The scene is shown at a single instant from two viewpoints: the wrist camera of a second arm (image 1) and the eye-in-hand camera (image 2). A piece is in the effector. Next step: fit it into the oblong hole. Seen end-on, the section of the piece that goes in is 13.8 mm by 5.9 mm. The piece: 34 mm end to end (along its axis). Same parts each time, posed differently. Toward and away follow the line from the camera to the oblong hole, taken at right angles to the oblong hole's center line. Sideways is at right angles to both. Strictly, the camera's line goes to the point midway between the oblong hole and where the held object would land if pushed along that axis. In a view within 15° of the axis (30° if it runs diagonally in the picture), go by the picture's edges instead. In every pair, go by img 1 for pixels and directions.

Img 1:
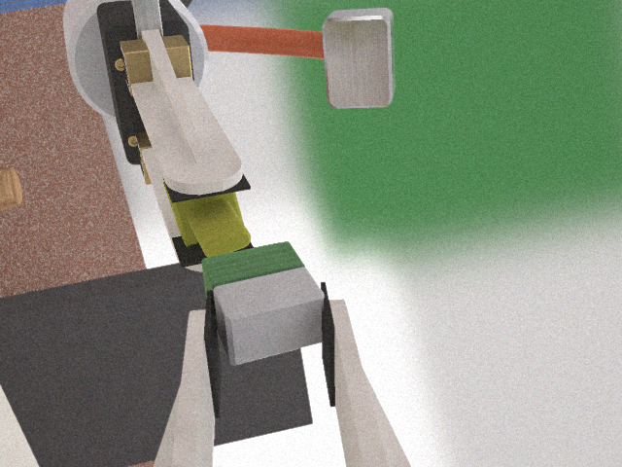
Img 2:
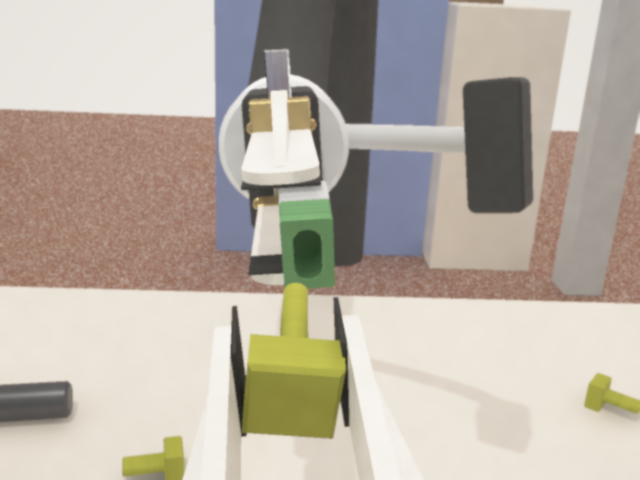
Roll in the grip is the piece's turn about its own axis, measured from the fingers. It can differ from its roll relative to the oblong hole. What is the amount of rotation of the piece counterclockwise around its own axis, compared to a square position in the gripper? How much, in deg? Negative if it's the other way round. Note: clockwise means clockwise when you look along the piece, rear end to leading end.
-9

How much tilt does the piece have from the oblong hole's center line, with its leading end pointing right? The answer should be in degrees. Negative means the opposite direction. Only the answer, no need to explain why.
2

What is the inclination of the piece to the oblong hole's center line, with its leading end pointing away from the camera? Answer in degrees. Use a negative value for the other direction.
-2

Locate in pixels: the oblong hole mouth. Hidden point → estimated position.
[248, 273]

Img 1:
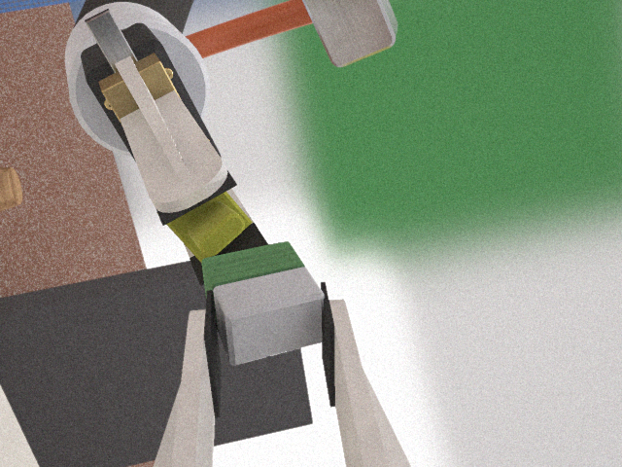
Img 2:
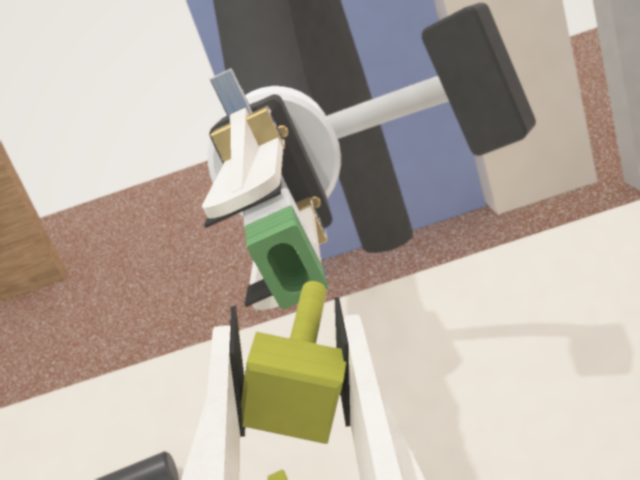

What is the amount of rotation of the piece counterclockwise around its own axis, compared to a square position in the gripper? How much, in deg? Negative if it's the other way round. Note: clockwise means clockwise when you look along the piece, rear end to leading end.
-10

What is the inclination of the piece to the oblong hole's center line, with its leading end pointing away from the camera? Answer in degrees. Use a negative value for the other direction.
-17

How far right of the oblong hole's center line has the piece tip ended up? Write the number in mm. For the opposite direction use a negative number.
-1.3

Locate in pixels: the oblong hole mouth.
[248, 273]

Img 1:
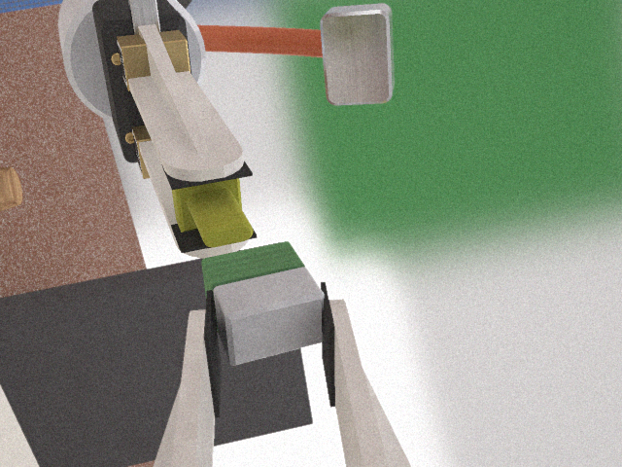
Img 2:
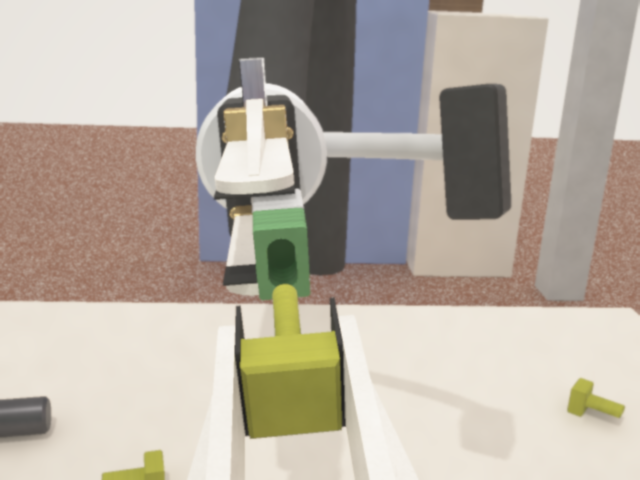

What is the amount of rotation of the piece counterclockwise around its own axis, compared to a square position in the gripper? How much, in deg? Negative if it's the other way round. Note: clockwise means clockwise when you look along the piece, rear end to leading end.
0

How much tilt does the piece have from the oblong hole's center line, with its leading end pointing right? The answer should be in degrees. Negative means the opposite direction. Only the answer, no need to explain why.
0

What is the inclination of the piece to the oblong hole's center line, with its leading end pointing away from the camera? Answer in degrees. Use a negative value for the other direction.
0

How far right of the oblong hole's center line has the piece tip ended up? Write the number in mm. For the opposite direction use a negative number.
0.0

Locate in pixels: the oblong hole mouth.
[248, 273]

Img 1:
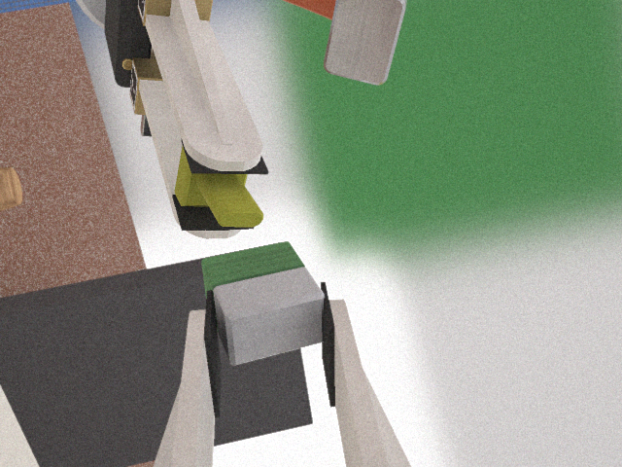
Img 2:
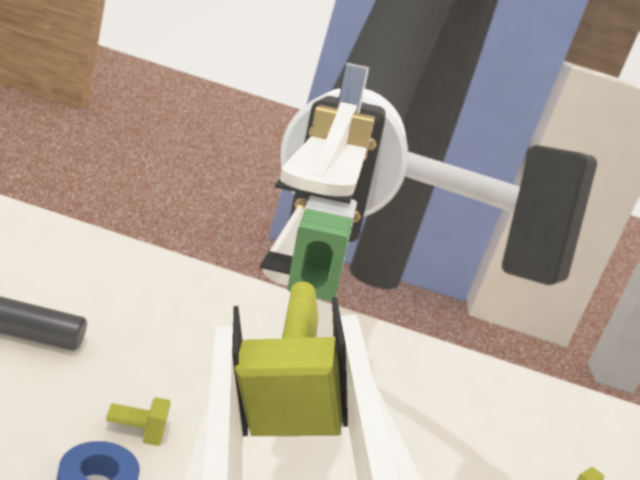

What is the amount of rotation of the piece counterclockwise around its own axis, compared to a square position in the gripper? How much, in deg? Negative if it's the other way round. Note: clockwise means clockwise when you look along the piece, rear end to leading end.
4

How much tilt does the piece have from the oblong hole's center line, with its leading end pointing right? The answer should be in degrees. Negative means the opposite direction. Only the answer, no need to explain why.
1

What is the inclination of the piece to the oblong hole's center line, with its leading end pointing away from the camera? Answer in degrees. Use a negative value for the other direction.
5

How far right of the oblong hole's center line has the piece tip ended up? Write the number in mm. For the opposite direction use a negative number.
5.3

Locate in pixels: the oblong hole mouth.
[248, 273]
